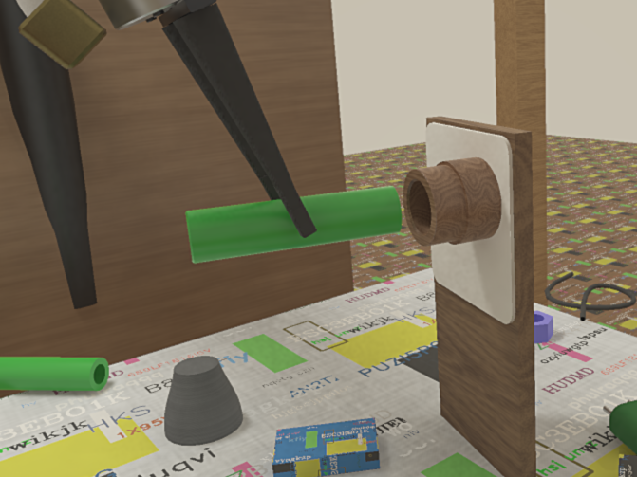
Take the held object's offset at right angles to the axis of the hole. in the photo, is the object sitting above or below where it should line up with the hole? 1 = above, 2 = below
1
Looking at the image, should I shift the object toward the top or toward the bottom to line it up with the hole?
Shift it toward the bottom of the image.
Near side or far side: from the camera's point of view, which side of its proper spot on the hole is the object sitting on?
Far side
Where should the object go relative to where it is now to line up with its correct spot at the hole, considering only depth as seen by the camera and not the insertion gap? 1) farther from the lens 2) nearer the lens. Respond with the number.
2
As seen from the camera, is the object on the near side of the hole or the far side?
far
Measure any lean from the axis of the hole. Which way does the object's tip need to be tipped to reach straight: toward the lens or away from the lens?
Away from the lens, by 6°.
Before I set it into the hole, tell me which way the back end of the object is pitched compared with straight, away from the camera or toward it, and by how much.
Away from the camera by 6°
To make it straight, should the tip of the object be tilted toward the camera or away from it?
The tip should be tilted 6° away from the camera.
